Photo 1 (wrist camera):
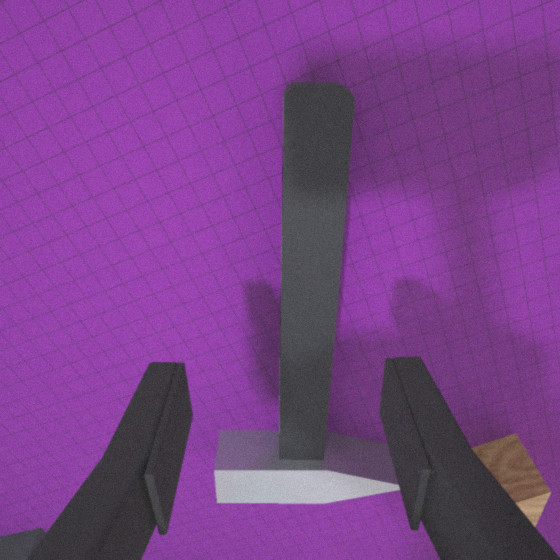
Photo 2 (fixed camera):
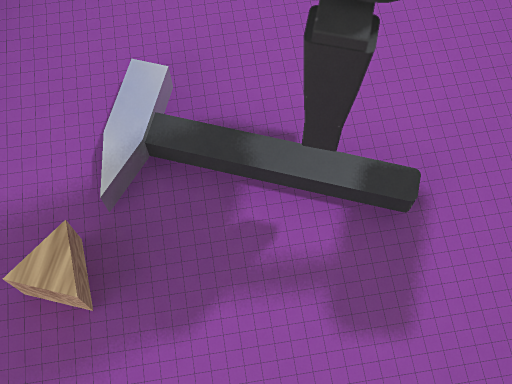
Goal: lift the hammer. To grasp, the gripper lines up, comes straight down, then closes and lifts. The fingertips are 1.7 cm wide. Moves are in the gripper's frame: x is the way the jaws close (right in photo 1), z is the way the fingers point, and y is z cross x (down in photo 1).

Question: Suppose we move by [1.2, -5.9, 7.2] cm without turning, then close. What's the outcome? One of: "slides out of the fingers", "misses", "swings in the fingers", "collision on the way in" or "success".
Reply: swings in the fingers

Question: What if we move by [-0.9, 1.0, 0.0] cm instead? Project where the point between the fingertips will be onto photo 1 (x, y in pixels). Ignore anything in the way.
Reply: [248, 417]
